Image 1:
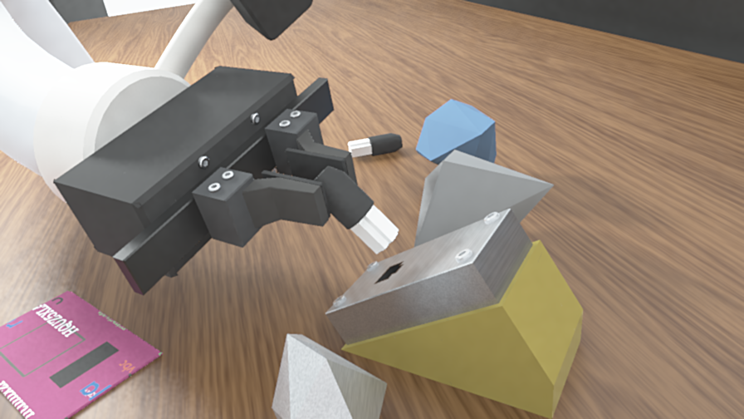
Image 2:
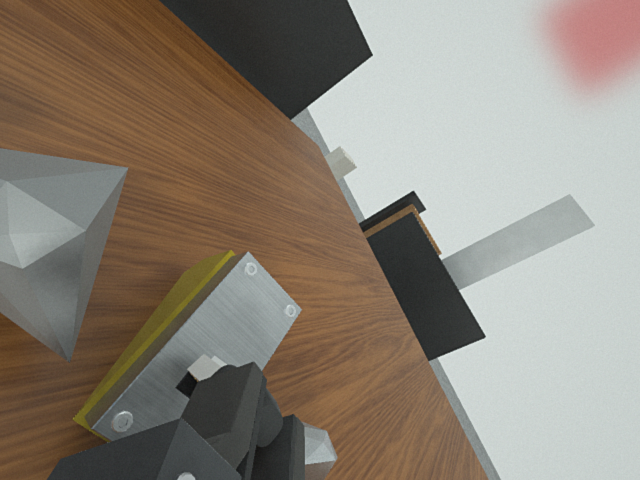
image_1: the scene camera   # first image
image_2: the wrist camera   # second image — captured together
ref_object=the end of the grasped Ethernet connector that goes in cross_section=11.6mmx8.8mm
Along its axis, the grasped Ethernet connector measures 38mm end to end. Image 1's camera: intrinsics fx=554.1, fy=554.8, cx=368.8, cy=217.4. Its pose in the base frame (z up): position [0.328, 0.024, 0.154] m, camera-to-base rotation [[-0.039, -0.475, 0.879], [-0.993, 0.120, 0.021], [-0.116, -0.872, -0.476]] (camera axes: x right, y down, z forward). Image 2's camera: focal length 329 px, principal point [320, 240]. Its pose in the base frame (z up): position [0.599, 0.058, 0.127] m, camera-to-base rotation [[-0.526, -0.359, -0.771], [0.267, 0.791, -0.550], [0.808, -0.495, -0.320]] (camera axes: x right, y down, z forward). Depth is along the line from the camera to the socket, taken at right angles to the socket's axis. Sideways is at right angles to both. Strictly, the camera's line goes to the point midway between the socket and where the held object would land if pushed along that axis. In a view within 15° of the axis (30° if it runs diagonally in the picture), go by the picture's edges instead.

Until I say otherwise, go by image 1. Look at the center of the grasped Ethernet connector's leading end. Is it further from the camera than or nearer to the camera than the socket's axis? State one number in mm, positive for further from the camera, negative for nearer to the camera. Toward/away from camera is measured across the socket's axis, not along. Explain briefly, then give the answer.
Image 1: leading end at [387, 242], socket at [389, 272]
Image 2: leading end at [205, 372], socket at [197, 387]
Let g be the gap along the axis, d the offset away from image 1's camera, and s the offset to the right in image 1
s ≈ 6.5 mm
In image 1 it looks 10.3 mm out along the axis: 0.97 g + 0.24 d = 10.3
In image 2 it looks 0.0 mm out along the axis: 0.41 g - 0.78 d - 0.47 s = 0.0
Solving: g = 10.3 mm, d = 1.5 mm
Answer: +1.5
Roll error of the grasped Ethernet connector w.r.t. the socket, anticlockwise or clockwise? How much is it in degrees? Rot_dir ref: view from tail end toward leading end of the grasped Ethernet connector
8° clockwise
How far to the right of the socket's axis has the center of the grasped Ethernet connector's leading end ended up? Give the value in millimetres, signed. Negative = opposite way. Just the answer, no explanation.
+6.5
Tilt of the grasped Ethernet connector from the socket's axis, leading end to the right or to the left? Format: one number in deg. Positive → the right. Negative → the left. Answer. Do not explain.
+12
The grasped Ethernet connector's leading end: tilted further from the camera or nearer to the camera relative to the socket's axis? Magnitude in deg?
0°
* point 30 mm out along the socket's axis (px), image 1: [347, 210]
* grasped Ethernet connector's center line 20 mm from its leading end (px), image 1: [352, 207]
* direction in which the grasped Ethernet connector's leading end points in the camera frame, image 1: [0.71, 0.69, 0.15]
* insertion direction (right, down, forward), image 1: [0.55, 0.82, 0.14]
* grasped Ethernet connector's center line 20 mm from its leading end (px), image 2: [232, 396]
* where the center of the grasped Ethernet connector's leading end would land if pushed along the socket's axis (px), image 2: [193, 369]
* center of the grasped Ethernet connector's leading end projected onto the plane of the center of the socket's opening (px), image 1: [401, 262]
